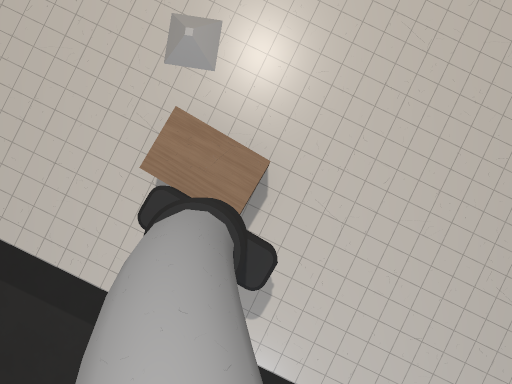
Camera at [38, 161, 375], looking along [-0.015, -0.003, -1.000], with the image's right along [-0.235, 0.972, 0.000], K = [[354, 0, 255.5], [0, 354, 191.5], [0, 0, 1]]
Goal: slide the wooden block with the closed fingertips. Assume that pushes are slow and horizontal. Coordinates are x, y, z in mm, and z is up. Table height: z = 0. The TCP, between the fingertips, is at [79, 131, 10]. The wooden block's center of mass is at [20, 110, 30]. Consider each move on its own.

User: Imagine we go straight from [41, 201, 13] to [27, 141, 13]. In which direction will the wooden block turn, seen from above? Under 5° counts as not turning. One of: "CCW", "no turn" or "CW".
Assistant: no turn

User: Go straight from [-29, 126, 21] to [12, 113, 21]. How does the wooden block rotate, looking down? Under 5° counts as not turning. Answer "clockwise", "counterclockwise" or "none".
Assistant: none
